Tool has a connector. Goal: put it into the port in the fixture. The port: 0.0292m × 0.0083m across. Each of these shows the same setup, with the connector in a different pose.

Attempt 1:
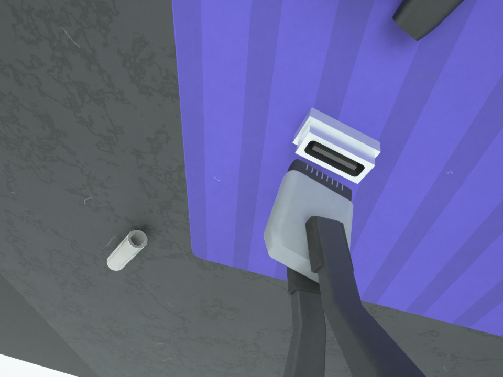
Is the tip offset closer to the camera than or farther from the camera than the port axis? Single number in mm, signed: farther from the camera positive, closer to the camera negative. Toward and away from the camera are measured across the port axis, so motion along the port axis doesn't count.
-2.3

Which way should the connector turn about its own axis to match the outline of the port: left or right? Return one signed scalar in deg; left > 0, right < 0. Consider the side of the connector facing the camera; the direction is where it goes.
3

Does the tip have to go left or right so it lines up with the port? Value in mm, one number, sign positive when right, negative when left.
5.1

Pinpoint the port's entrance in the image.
[334, 159]

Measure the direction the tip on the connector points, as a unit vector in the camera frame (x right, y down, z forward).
[0.28, -0.64, 0.72]

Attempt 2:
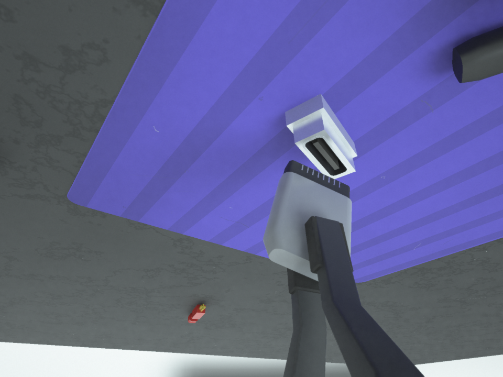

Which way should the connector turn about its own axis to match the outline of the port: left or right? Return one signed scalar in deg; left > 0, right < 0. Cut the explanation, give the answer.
-35

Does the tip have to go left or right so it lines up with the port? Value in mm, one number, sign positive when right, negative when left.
5.6

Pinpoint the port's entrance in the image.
[327, 158]

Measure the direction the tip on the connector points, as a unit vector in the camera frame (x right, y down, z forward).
[0.24, -0.66, 0.71]

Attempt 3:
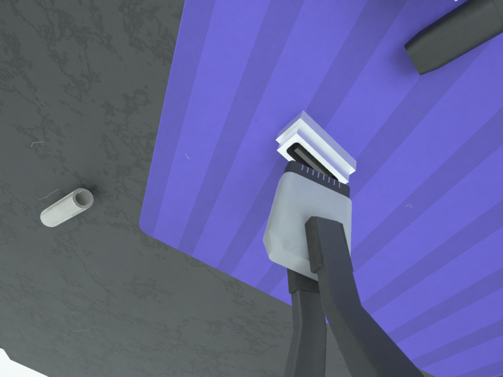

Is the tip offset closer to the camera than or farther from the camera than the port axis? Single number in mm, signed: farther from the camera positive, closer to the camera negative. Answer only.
-4.9

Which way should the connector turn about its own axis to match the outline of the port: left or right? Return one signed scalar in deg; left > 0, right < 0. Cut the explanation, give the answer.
-17

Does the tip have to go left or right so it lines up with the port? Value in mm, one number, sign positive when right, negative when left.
-3.2

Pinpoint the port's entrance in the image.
[312, 166]

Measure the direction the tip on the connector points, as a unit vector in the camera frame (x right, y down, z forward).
[0.24, -0.66, 0.71]

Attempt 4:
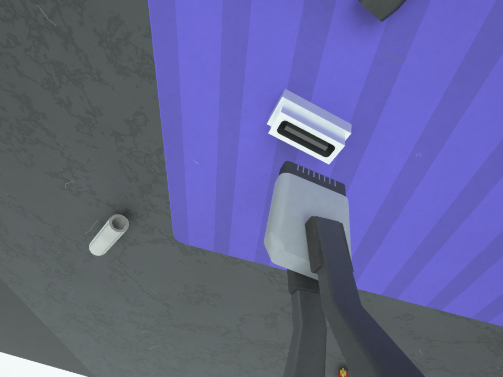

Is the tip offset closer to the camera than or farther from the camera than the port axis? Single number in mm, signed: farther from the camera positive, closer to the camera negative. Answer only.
2.0

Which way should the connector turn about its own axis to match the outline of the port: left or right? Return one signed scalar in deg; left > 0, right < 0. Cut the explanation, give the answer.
-3

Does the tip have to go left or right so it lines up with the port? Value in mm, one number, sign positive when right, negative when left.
-5.8

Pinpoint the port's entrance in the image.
[305, 139]

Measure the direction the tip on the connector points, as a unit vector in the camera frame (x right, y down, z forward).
[0.18, -0.67, 0.72]

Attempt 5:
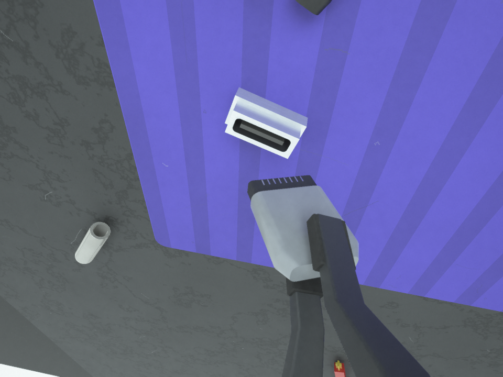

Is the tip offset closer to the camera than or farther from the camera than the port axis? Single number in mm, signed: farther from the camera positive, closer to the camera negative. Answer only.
2.3

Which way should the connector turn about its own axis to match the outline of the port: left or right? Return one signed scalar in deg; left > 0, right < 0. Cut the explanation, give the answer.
-15

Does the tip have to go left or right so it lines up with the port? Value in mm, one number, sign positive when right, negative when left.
-13.3

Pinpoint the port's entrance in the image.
[261, 135]

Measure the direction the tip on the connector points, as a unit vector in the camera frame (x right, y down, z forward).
[-0.26, -0.62, 0.74]

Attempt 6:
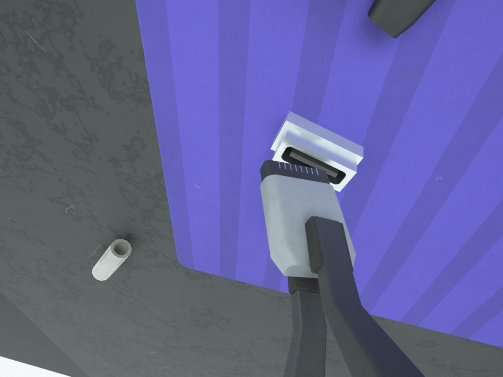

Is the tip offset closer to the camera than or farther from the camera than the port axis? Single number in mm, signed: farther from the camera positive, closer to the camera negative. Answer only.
-2.8

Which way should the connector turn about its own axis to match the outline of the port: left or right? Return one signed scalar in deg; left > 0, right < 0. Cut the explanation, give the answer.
-1

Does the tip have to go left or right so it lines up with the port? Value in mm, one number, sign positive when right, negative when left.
7.8

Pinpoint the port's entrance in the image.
[313, 166]

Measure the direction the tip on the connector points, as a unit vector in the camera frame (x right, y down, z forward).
[-0.10, -0.77, 0.63]

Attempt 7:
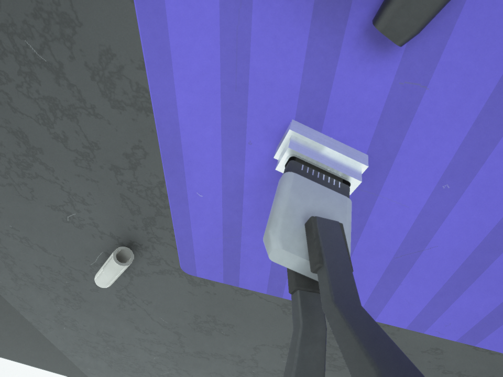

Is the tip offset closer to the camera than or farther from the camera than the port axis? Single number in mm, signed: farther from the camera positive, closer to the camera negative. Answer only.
0.0

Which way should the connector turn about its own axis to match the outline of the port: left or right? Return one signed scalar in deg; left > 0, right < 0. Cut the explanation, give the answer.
0

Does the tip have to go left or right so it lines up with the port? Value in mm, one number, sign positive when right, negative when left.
0.0

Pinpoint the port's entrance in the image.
[317, 175]

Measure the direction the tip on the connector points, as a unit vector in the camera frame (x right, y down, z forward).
[0.24, -0.66, 0.71]

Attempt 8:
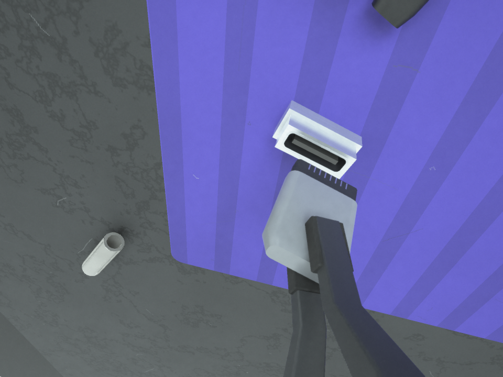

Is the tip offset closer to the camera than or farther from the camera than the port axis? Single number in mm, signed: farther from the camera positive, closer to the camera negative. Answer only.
3.2

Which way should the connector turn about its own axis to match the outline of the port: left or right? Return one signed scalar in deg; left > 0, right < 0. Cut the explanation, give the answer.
-3

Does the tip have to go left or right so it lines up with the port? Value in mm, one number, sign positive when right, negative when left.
-5.1

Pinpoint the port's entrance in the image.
[314, 153]

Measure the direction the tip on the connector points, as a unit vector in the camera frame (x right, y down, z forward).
[0.33, -0.65, 0.69]
